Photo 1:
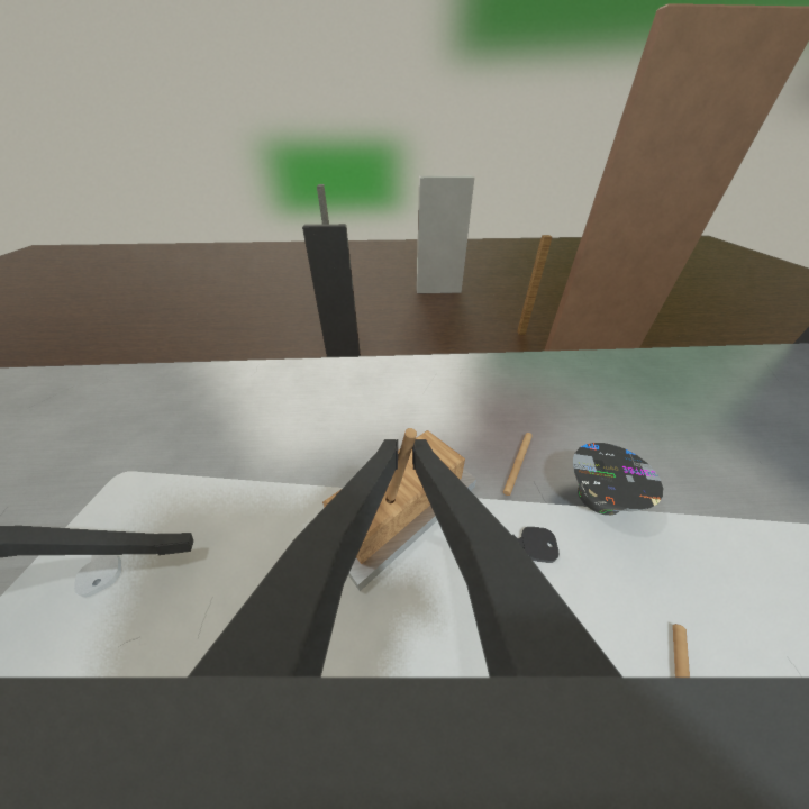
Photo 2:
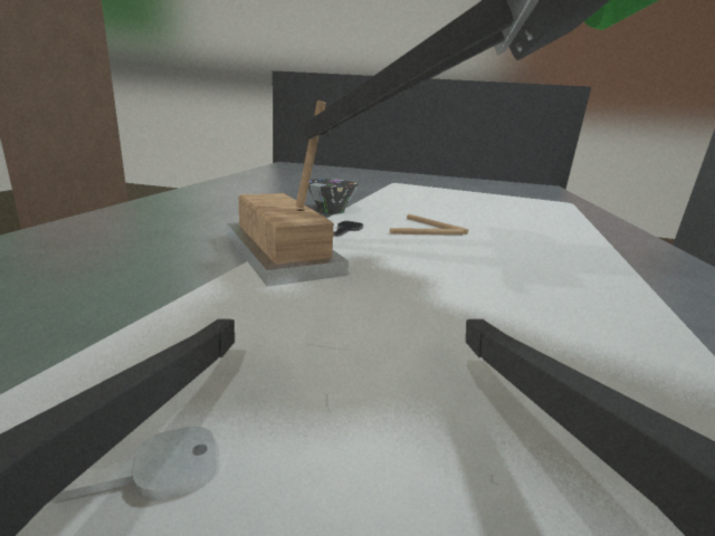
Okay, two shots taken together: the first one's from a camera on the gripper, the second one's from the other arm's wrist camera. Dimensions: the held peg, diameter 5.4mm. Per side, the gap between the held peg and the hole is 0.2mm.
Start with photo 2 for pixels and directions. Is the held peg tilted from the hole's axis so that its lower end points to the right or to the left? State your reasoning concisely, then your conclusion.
Lower end at (299, 207)
50 mm back along its center line: (316, 126)
If it were straight, that would be at (301, 124)
The difference has a component of 15.6 px to the right
At about 1.67 px/mm, that's 15.6 / 1.67 = 9.3 mm
Its top leans asin(9.3 / 50) = 11° that way, so its lower end points to the left
Answer: left

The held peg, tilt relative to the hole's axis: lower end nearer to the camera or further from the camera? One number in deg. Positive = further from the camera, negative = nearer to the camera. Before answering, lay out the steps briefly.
If it were straight, the held peg would be seen about 77° from end-on
It's seen about 84° from end-on
Its top leans 84 - 77 = 7° further from the camera, so its lower end points nearer to the camera
Answer: -7
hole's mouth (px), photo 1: (390, 499)
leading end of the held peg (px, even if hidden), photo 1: (391, 496)
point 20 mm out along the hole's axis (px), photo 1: (389, 478)
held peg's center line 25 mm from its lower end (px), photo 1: (397, 476)
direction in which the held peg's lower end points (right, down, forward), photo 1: [-0.17, 0.66, 0.74]
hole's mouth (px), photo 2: (300, 210)
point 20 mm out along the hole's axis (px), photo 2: (301, 178)
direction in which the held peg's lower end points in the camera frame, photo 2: [-0.23, 0.95, 0.22]
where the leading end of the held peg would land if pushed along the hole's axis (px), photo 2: (299, 209)
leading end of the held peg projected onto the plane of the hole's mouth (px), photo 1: (391, 498)

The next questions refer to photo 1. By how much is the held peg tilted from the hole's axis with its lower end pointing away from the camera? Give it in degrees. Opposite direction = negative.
+9
